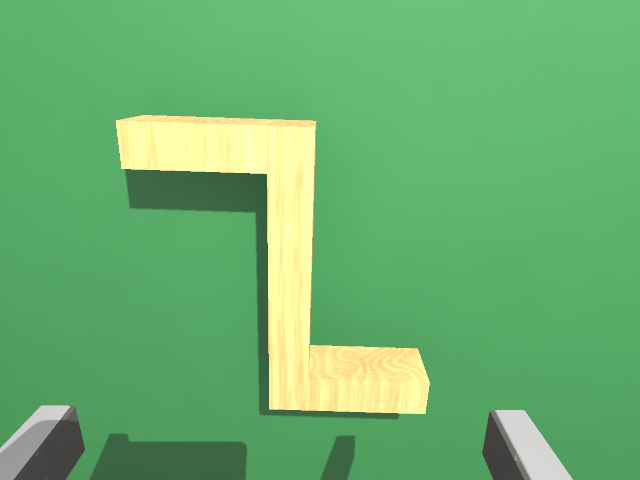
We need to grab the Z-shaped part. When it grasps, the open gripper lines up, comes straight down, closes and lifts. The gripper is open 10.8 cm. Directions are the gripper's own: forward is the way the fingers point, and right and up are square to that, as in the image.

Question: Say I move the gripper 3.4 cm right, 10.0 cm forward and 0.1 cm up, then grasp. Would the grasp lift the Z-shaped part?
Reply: Yes
